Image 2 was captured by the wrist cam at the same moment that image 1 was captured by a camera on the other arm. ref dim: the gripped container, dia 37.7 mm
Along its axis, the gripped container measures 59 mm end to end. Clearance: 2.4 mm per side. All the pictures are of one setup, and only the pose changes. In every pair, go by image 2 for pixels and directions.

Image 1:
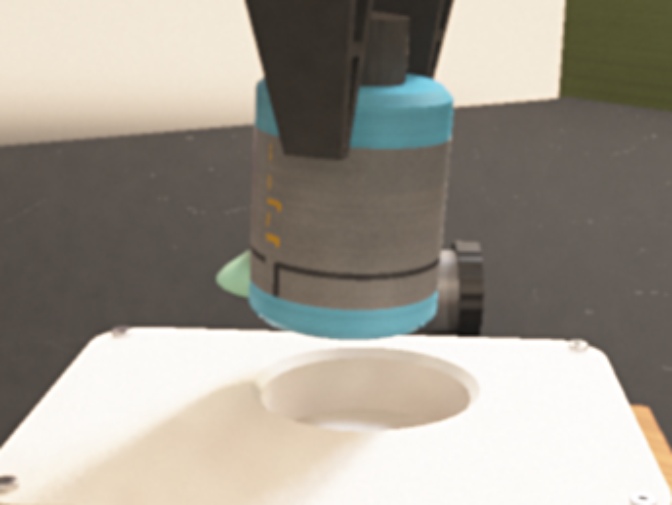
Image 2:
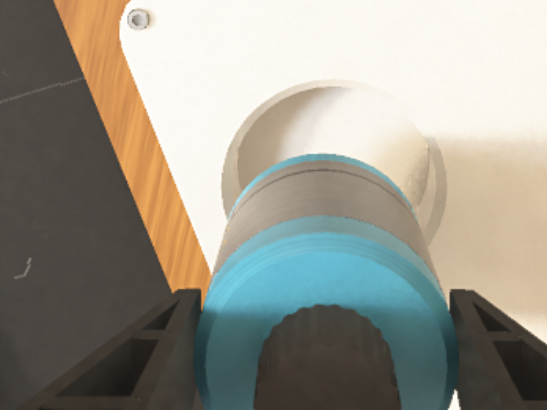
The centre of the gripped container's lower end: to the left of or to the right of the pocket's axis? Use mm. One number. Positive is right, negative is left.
-2.4

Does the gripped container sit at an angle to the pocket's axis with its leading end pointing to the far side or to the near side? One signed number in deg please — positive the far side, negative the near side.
3

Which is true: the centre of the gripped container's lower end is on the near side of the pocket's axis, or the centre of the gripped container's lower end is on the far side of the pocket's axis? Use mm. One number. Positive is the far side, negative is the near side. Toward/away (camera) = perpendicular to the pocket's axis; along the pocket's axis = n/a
6.4

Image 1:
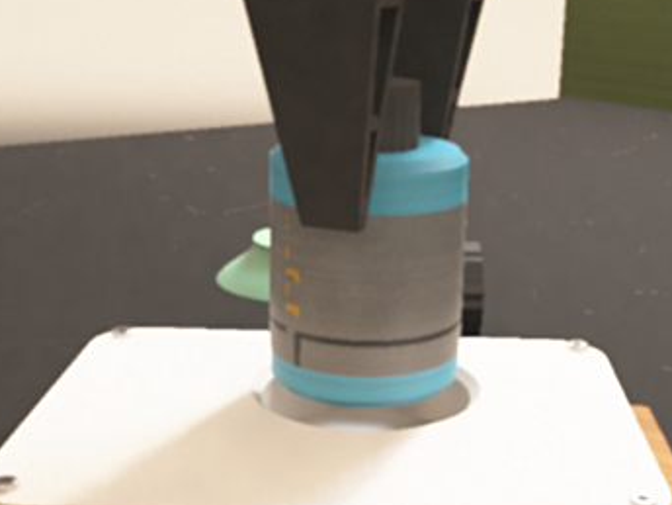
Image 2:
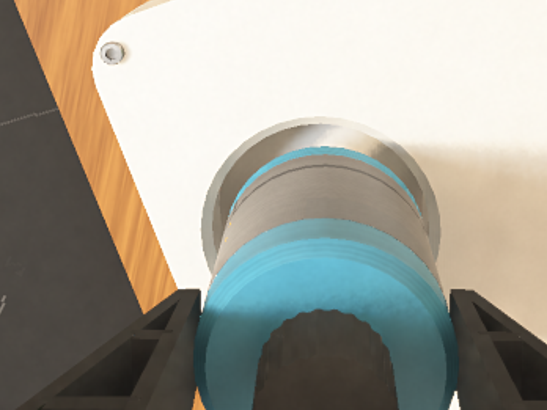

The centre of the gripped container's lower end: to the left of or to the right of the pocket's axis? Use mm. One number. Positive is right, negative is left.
0.9

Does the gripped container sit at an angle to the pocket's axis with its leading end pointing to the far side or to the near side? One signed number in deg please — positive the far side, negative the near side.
0

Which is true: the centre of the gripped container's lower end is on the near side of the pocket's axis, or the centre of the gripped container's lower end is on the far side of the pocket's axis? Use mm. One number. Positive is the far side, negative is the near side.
0.2
